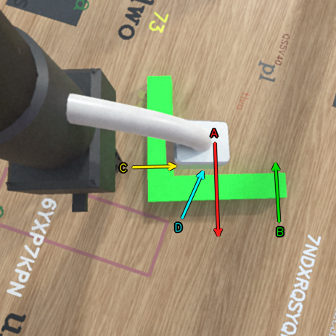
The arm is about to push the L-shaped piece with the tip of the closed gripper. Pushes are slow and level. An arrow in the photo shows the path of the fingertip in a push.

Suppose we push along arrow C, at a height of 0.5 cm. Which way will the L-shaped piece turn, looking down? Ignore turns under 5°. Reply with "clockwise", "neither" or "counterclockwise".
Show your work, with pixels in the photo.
The push goes from [133, 167] to [175, 166].
In the photo, it goes mostly right.
The center of mass is at [192, 161].
The push's line passes through the center of mass.
Pushing right, through the center of mass, slides it with almost no turn.
Answer: neither
